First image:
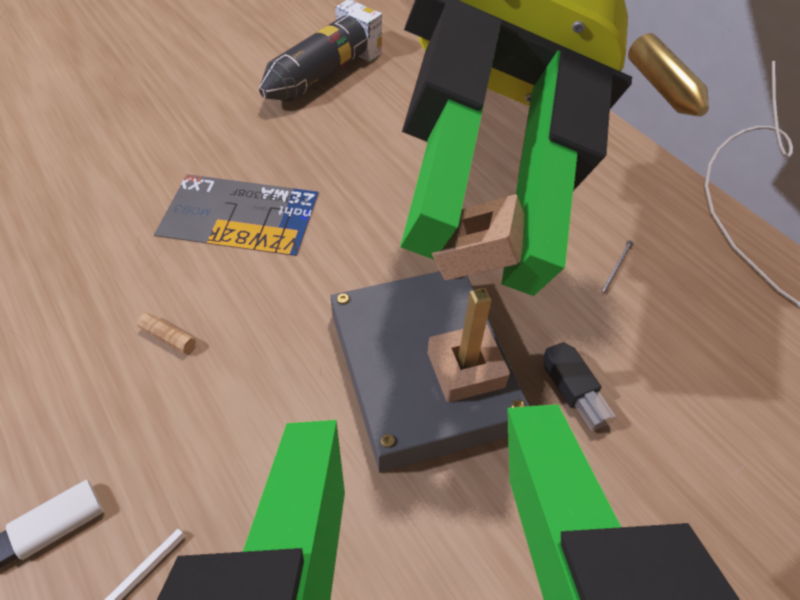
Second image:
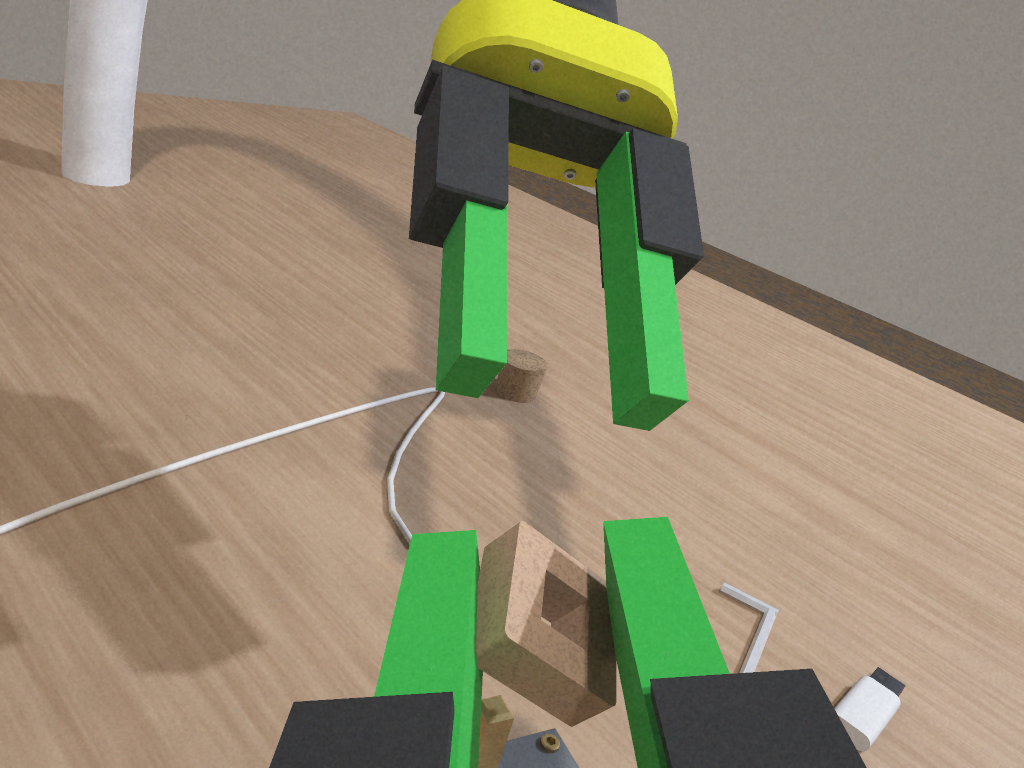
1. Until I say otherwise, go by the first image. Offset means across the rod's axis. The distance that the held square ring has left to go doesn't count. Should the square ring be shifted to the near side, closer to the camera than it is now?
Yes

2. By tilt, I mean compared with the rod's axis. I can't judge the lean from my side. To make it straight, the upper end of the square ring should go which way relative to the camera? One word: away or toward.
toward

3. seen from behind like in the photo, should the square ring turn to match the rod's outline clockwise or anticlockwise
anticlockwise

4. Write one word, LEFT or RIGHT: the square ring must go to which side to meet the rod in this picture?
RIGHT

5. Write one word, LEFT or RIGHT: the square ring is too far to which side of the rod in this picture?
LEFT

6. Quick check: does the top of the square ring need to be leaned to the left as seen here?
No.
